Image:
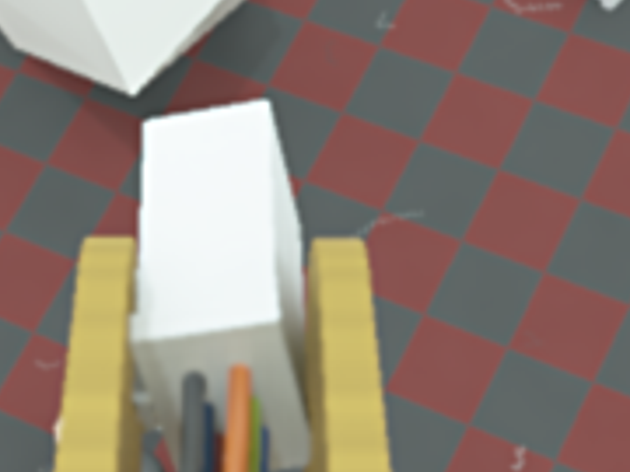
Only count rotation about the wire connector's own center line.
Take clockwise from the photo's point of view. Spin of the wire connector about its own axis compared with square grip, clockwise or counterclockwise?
Counterclockwise
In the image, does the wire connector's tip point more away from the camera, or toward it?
Away
